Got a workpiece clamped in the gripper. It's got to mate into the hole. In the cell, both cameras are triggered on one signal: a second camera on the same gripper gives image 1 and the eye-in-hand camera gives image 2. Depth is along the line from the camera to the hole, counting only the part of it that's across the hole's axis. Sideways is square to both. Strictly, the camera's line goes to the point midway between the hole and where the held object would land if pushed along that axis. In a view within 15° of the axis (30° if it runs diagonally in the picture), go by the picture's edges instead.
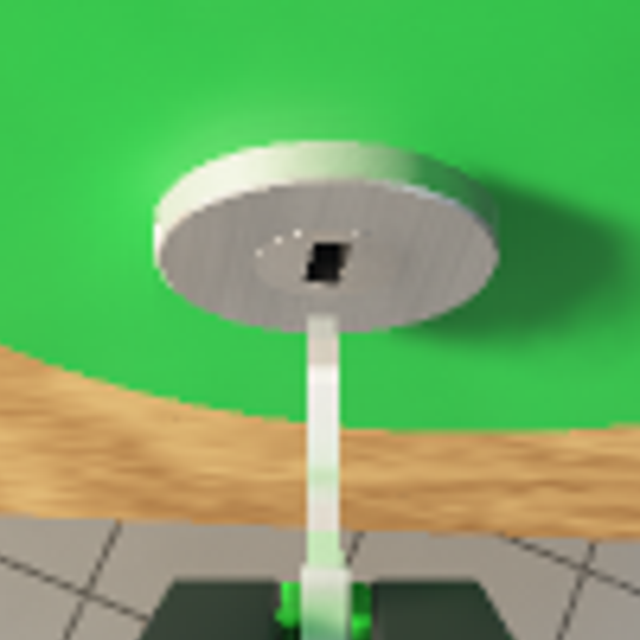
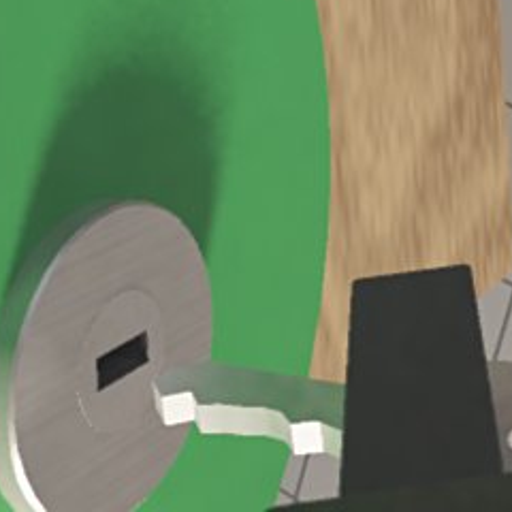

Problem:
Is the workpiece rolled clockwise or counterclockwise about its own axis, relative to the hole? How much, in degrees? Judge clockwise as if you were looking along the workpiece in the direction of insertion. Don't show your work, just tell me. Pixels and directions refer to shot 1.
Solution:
Counterclockwise, 7°
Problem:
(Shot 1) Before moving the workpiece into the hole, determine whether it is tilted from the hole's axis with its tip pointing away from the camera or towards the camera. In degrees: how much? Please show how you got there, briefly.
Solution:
If it were straight, the workpiece would be seen about 65° from end-on
It's seen about 63° from end-on
Its back end leans 65 - 63 = 2° towards the camera, so its tip points away from the camera
=> Away, 2°
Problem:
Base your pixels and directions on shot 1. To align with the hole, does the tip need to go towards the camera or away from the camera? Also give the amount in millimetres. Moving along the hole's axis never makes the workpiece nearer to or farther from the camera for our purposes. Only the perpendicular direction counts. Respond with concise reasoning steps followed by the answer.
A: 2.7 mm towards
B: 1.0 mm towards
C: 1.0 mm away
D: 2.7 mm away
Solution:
Shot 1: tip at x=321, y=323, hole at x=327, y=263
Shot 2: tip at x=161, y=388, hole at x=122, y=360
Let g be the gap along the axis, d the offset away from shot 1's camera, and s the offset to the right in shot 1
s ≈ -0.5 mm
In shot 1 it looks 5.1 mm out along the axis: 0.89 g + 0.45 d = 5.1
In shot 2 it looks 1.9 mm across the axis (down is positive): -0.55 d - 0.83 s = 1.9
Solving: g = 7.1 mm, d = -2.7 mm
=> D
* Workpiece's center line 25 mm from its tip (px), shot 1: x=324, y=597
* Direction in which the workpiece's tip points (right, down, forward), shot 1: [-0.01, -0.92, 0.39]
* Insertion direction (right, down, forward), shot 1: [0.00, -0.93, 0.36]
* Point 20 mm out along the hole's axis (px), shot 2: x=287, y=386
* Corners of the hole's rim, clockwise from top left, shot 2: x=95, y=358, x=147, y=329, x=149, y=361, x=97, y=392
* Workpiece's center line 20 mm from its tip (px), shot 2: x=332, y=420
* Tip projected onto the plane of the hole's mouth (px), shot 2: x=105, y=379
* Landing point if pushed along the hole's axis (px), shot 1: x=321, y=249
